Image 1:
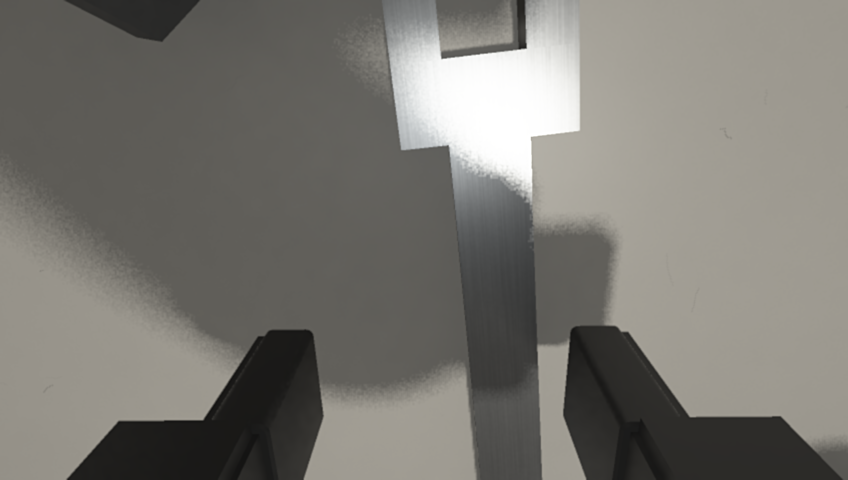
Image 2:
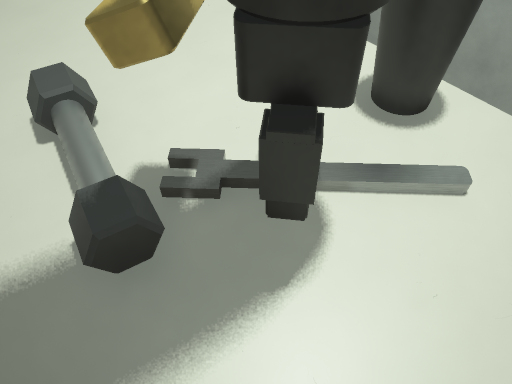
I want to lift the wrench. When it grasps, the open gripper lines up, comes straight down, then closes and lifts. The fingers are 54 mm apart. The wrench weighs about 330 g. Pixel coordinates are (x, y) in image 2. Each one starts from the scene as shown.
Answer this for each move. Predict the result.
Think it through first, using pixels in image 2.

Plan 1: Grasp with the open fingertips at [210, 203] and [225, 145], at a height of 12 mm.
Way in: clear.
Between the pads: nothing. They close 2 mm short of it.
Answer: The fingers miss it, and close on air.

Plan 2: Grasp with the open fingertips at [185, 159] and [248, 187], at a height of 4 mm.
Way in: a finger hits the wrench at [178, 158].
Answer: A finger hits the wrench on the way in.
